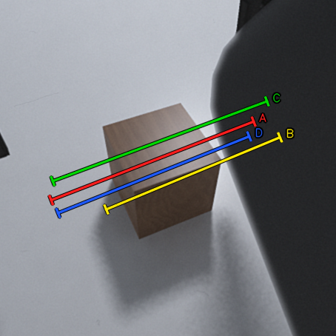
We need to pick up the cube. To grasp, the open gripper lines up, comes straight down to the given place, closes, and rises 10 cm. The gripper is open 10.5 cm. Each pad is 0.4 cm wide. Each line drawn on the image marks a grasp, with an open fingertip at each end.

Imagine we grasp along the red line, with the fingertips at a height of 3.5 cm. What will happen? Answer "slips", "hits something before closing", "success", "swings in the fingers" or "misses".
success
